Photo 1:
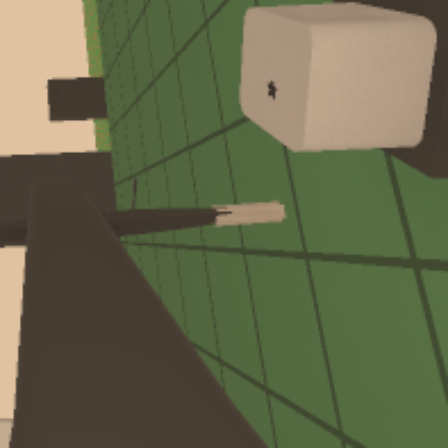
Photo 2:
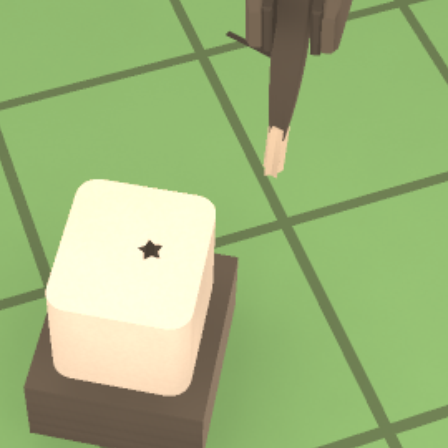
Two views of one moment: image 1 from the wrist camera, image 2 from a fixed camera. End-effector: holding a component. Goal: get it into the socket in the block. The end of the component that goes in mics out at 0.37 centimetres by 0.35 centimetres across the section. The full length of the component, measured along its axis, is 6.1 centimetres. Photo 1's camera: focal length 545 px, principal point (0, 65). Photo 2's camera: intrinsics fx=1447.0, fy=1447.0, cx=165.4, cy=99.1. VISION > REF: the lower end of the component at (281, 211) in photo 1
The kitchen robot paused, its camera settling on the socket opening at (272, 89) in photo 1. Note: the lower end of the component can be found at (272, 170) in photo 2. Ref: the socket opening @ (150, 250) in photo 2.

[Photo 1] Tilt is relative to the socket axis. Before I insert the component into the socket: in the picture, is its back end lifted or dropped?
Dropped

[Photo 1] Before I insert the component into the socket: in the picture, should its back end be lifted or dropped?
Lifted
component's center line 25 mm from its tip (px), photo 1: (150, 221)

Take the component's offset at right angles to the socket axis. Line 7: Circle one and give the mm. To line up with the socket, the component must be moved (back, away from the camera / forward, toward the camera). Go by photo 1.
Back, away from the camera, 8.9 mm

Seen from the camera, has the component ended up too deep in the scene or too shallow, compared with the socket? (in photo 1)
Too shallow
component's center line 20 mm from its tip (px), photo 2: (282, 98)

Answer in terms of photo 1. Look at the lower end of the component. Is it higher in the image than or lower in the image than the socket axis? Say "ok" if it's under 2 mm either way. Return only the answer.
lower
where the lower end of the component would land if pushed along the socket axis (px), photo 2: (270, 189)
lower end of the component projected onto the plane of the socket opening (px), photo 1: (310, 209)

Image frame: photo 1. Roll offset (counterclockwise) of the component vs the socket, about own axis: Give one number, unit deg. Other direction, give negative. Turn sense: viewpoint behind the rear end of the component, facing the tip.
-22

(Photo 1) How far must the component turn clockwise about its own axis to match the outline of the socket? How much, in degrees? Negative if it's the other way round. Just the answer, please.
-22
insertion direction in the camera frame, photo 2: [0.00, 0.65, 0.76]
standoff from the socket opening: 5.5 mm
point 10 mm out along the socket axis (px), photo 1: (225, 91)
